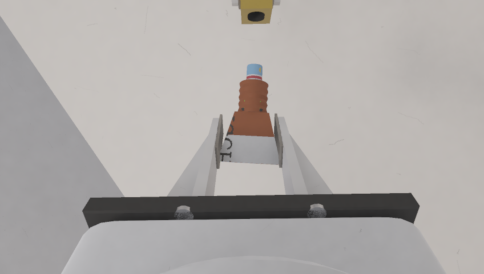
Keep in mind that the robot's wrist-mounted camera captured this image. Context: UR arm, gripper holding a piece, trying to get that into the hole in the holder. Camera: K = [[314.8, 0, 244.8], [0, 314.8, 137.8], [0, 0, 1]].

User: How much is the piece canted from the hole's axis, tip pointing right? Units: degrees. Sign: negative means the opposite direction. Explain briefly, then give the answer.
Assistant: Tip at (254, 67)
30 mm back along its center line: (251, 134)
If it were straight, that would be at (256, 134)
The difference has a component of 4.7 px left
At about 2.26 px/mm, that's 4.7 / 2.26 = 2.1 mm
Its tail end leans asin(2.1 / 30) = 4° that way, so its tip points right
Final answer: 4

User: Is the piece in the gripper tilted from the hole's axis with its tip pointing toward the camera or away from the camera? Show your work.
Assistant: If it were straight, the piece would be seen about 77° from end-on
It's seen about 72° from end-on
Its tail end leans 77 - 72 = 5° toward the camera, so its tip points away from the camera
Final answer: away

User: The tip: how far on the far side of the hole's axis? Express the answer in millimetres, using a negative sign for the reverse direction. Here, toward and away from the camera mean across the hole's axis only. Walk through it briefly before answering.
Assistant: Tip at (254, 67), hole at (256, 16)
Gap along the axis ≈ 21.8 mm
Pushed straight in, it lands at (254, 18)
Its miss has a component of 2.0 px away from the camera
Scale that way ≈ 0.89 px/mm
Offset = 2.0 / 0.89 = 2.2 mm
Final answer: 2.2
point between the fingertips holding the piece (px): (248, 123)
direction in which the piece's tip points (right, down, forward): [0.06, -0.99, 0.09]
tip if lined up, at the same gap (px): (256, 66)
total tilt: 6°
